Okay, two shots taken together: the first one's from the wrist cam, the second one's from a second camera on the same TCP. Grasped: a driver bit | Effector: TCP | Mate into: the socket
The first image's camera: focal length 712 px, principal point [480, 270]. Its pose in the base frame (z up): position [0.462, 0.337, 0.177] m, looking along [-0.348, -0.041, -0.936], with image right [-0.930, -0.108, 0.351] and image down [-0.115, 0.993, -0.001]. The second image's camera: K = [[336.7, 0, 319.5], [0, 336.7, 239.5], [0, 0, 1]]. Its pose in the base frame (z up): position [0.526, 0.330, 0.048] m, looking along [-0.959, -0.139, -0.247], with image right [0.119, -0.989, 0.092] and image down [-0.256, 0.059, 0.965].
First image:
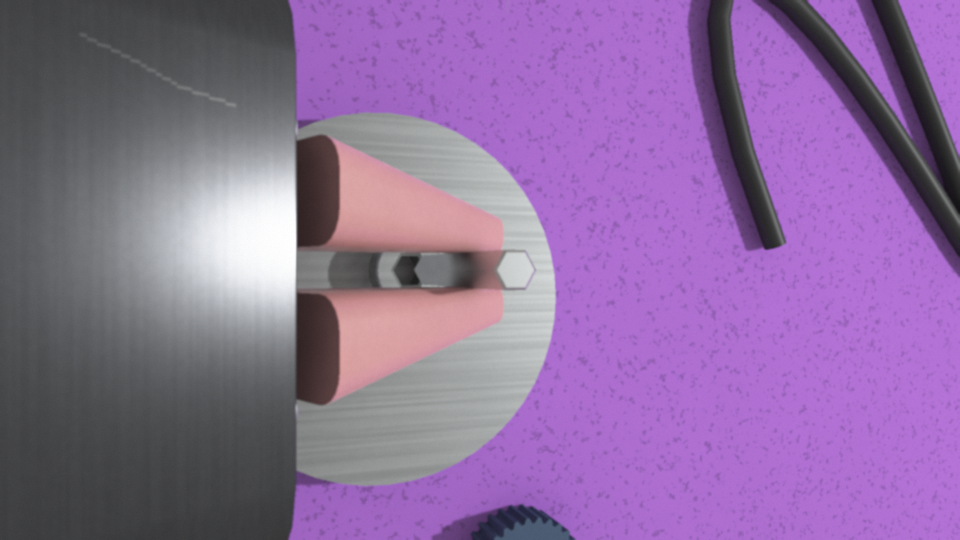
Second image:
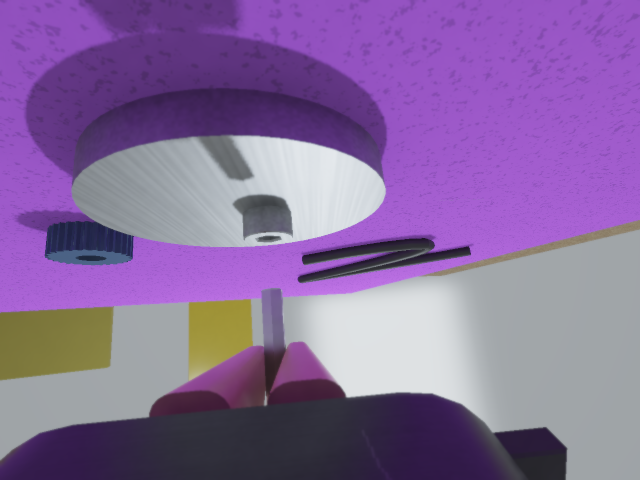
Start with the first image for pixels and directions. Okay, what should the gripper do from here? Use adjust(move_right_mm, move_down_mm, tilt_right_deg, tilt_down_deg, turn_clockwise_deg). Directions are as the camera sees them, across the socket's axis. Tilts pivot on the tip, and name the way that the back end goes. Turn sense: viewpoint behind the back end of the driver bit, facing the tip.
adjust(0.1, 0.1, 0, 0, 0)

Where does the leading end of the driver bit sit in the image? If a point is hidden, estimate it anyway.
[429, 269]

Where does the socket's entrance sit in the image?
[410, 270]

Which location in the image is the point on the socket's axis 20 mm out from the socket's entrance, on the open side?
[436, 270]

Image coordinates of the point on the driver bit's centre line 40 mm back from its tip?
[503, 269]

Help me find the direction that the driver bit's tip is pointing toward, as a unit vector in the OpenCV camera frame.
[-0.35, 0.00, 0.94]

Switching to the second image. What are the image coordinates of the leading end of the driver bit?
[271, 289]

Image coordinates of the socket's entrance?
[268, 239]

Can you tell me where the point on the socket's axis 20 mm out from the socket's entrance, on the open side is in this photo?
[272, 302]

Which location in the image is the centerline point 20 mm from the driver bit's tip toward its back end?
[275, 357]

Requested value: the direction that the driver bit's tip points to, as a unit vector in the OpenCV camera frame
[-0.09, -0.96, 0.25]

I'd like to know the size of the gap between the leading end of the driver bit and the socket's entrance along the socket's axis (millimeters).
16.1 mm

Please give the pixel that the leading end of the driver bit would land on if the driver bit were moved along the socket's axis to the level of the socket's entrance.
[269, 238]

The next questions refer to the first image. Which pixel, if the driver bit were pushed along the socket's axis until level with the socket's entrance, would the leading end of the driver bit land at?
[409, 270]

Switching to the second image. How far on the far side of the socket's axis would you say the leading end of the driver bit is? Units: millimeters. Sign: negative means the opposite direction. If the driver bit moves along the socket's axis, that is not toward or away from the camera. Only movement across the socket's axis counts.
-0.2
